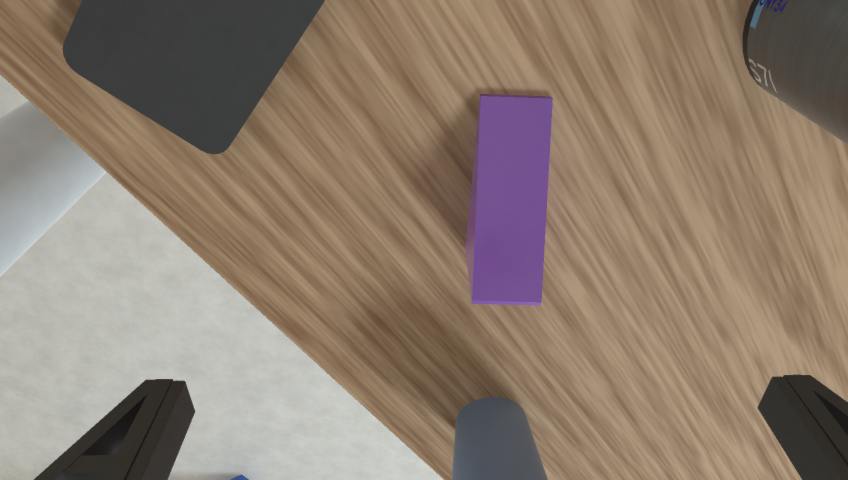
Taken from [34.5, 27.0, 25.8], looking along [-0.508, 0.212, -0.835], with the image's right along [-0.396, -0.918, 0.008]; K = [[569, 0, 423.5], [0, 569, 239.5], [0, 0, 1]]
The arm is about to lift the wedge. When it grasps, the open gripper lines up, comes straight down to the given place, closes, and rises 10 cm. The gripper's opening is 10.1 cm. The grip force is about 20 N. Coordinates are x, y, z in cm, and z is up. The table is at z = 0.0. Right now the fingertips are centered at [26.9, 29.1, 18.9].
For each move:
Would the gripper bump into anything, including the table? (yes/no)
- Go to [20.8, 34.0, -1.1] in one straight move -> yes
